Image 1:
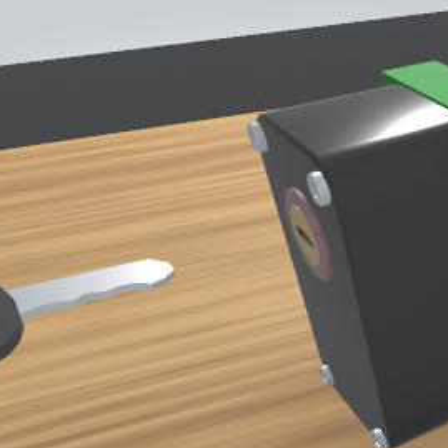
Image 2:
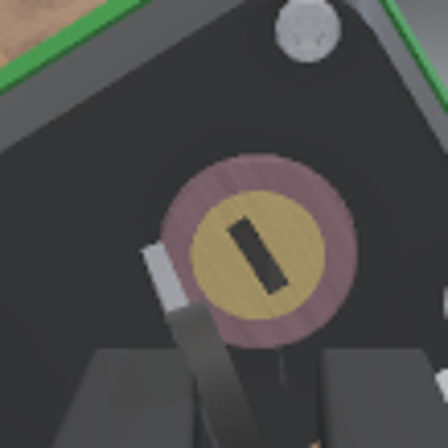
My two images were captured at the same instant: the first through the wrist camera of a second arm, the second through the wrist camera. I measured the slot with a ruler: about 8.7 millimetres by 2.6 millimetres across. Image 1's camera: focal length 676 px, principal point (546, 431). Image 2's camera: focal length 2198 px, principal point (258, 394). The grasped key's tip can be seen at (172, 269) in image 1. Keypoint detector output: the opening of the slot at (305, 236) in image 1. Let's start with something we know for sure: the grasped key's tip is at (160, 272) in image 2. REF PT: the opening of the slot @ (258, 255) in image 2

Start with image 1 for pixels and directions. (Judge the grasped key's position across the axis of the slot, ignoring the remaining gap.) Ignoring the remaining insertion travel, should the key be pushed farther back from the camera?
No.
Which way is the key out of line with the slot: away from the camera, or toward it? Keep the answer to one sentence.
It is out of line away from the camera.
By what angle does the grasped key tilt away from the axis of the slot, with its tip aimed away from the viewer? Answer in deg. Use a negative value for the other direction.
11
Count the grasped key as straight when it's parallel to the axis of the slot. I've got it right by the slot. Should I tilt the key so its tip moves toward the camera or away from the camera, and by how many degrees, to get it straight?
Tip toward the camera, 11°
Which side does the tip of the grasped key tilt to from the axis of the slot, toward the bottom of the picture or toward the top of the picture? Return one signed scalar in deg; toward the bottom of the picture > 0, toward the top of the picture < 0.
3
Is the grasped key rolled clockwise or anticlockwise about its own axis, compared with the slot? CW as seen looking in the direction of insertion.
clockwise
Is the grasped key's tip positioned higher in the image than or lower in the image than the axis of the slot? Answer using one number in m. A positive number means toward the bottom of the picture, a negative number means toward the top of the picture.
-0.0014
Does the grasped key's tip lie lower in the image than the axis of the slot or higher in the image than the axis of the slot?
higher
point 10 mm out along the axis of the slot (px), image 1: (261, 249)
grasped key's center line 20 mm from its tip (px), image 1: (70, 293)
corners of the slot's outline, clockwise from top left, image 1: (296, 224), (311, 238), (314, 249), (299, 234)
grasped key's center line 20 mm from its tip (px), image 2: (196, 357)
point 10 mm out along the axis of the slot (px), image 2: (258, 286)
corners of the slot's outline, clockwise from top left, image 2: (225, 228), (246, 215), (290, 283), (269, 295)
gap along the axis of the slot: 0.0273 m
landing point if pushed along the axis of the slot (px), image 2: (171, 188)
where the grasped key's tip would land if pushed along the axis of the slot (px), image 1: (291, 234)
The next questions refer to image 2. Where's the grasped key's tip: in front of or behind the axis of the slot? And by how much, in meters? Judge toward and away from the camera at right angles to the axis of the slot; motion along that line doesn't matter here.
in front, 0.0066 m
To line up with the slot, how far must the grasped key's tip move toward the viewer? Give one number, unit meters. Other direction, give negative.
-0.0066
